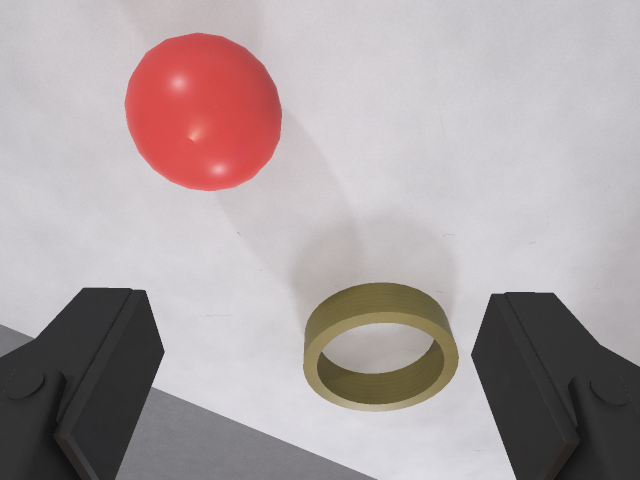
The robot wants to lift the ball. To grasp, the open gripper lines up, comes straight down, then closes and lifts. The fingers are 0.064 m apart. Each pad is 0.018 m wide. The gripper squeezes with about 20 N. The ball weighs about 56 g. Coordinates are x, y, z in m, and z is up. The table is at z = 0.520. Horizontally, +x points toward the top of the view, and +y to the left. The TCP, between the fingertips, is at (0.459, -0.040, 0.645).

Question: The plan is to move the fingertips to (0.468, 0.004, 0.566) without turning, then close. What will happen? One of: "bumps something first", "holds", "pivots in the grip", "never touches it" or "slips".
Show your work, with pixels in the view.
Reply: Open fingertips: (98, 132) and (285, 134)
Their height above the table: 0.046 m
Way in: clear.
The fingers overlap it by 0.010 m from their tips.
They meet a corner or a slope.
That's too steep for friction to hold.
Answer: slips

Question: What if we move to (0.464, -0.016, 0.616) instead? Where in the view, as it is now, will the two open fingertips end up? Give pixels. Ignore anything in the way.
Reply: (95, 217) and (351, 220)

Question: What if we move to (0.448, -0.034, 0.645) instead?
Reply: (138, 355) and (439, 358)

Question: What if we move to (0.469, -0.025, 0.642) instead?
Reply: (72, 268) and (407, 272)
